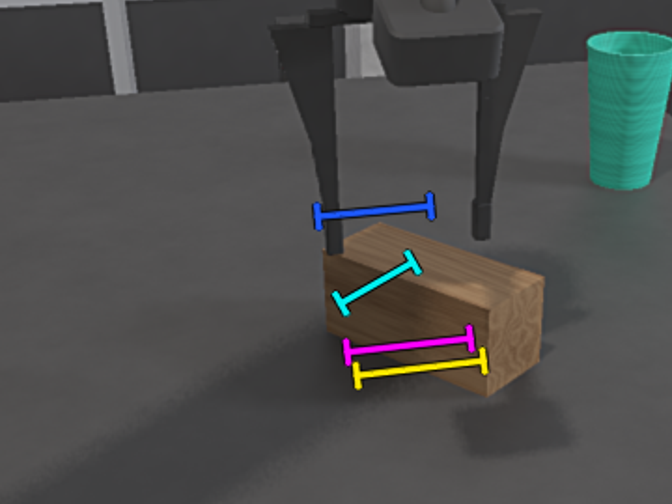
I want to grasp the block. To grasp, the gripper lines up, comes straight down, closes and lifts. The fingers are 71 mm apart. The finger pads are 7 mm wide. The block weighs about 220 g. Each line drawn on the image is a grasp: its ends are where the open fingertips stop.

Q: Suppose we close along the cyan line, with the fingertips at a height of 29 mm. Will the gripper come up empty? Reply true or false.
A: false
